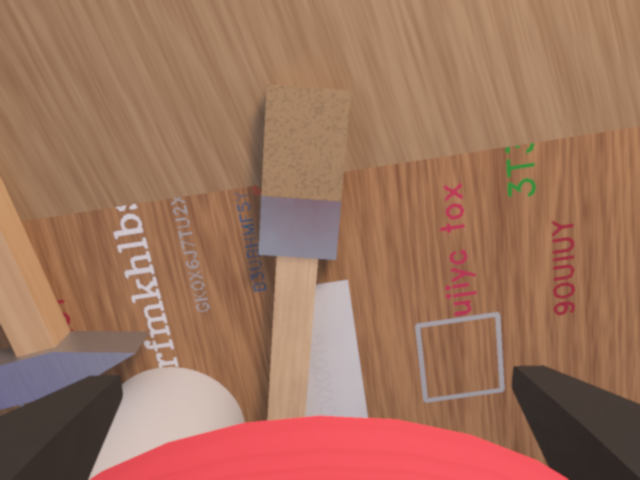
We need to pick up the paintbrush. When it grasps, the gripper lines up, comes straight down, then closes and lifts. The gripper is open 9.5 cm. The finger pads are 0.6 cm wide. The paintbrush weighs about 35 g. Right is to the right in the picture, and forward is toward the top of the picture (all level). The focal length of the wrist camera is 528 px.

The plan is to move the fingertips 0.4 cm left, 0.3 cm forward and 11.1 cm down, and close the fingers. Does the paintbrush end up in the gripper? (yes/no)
yes
